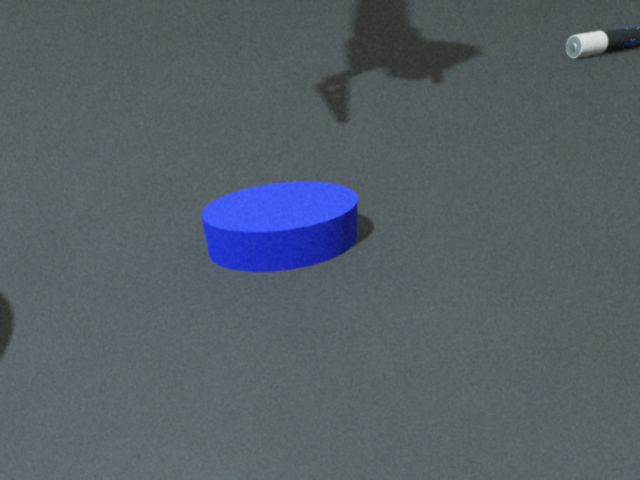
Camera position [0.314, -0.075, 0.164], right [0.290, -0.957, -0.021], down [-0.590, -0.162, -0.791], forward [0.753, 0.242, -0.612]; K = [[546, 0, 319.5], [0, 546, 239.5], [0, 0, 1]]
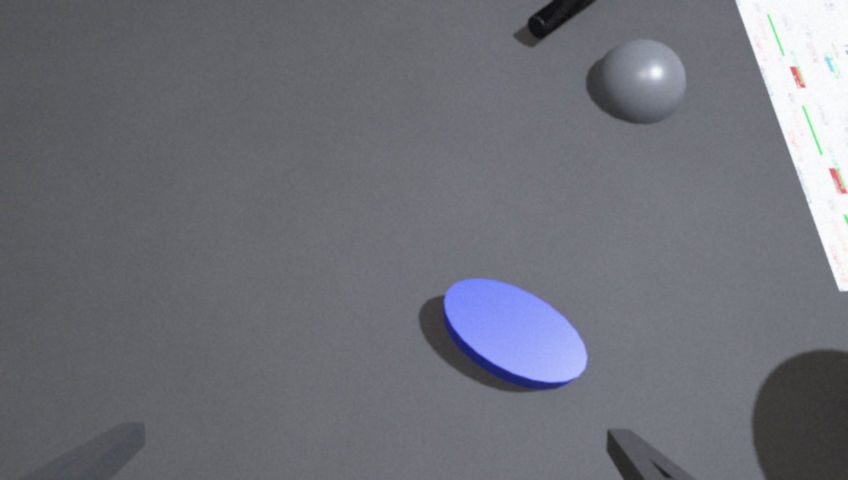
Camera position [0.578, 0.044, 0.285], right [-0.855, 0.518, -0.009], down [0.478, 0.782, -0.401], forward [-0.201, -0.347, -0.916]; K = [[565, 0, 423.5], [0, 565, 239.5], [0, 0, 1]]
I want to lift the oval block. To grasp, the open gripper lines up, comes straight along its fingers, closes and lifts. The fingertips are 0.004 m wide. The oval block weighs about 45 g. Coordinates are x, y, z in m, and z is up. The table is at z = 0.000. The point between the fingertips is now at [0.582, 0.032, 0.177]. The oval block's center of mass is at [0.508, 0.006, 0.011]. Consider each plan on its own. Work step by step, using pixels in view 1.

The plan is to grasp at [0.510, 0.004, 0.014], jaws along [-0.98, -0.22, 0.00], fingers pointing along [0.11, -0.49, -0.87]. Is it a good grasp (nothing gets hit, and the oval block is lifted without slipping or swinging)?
Open fingertips: [276, 278] and [298, 173]
Their height above the table: 0.014 m
Way in: clear.
The fingers overlap it by 0.012 m from their tips.
Width at the pads: 0.040 m
Once gripped, the pads press on it head-on.
Weight: about 45 g
Center of mass: [282, 225]
The pads can hold that.
Answer: Yes.

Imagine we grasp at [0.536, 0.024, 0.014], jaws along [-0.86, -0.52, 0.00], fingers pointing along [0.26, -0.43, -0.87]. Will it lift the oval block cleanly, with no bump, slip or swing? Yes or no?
Open fingertips: [255, 148] and [284, 232]
Their height above the table: 0.014 m
Way in: a finger hits the oval block at [267, 219].
Answer: No
